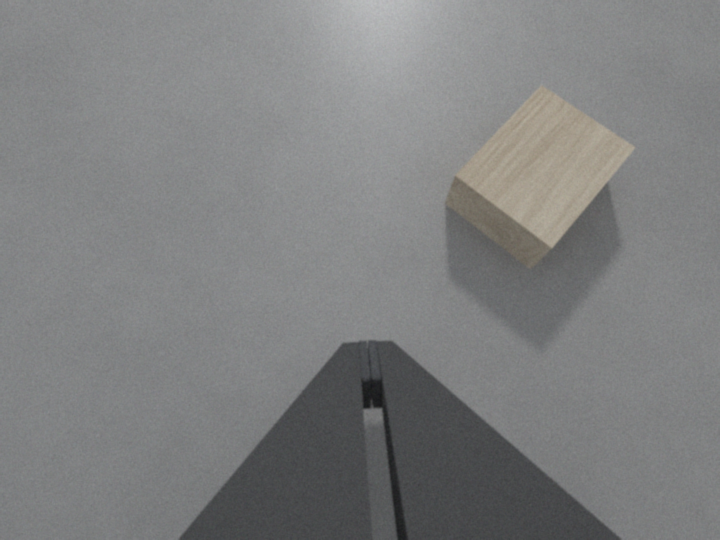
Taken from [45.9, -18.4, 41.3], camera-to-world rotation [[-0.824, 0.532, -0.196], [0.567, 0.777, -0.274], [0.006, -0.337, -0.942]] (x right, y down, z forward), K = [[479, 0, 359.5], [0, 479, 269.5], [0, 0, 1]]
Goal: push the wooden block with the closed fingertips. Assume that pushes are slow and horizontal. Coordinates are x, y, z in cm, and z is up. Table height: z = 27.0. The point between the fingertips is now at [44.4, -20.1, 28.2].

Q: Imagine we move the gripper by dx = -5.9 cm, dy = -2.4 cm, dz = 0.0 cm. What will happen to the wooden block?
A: It slides, and turns clockwise by about 15° (seen from above).
